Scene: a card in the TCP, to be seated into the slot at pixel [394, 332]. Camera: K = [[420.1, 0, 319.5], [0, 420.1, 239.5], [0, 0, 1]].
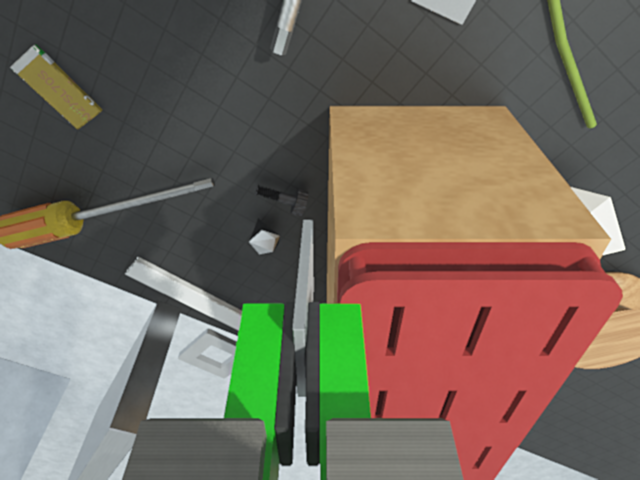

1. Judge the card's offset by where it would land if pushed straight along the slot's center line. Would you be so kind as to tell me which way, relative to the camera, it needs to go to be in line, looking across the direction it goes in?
Away from the camera

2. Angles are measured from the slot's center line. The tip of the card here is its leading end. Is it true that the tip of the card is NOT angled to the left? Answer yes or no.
yes

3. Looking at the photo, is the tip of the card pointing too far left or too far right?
It's pointing too far right.

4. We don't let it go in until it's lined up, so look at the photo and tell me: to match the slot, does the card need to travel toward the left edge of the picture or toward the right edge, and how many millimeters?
Toward the right edge, 22 mm

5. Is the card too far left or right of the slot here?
left
